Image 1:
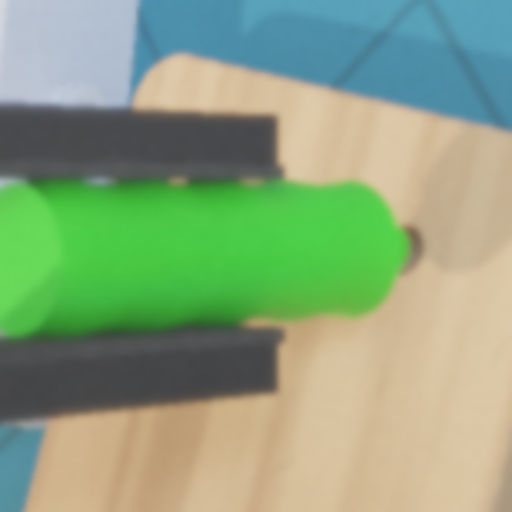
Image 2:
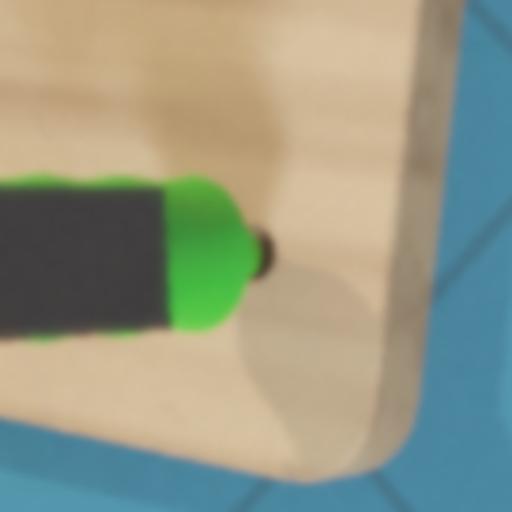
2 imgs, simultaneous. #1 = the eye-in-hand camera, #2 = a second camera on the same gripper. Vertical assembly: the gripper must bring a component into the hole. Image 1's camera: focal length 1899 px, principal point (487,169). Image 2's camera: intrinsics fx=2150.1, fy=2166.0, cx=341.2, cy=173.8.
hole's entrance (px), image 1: (404,249)
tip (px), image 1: (391,247)
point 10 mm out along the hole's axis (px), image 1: (322,233)
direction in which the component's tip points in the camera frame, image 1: [0.64, 0.01, 0.77]
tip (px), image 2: (239,253)
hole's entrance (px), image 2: (252,252)
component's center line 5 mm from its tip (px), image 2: (193,254)
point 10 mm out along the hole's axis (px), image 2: (176,252)
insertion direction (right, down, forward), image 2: [0.51, 0.03, 0.86]
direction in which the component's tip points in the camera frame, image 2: [0.64, 0.01, 0.77]
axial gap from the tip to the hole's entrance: 1.7 mm
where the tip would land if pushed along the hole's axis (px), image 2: (251,253)
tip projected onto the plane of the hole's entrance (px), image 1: (404,250)

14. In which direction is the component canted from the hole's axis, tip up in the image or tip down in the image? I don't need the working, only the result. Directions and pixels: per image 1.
up

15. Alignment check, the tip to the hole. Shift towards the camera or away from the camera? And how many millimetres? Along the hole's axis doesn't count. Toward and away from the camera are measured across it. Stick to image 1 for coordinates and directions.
0.0 mm

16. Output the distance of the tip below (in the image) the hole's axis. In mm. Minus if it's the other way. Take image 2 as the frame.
0.0
